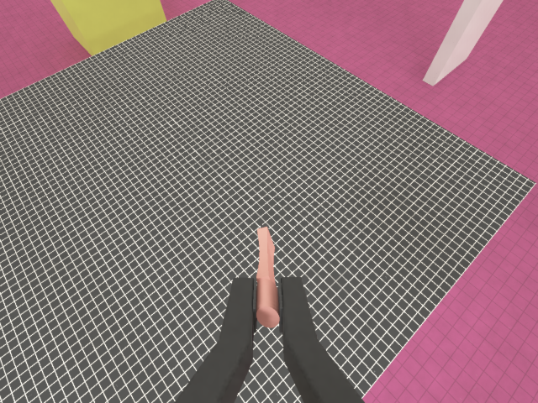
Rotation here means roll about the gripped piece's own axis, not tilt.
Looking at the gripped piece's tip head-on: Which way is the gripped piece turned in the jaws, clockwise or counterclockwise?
Clockwise
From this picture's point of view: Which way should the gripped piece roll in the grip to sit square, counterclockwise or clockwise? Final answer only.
Clockwise
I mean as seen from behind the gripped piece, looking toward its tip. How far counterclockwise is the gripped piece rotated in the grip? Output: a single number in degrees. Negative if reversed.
16
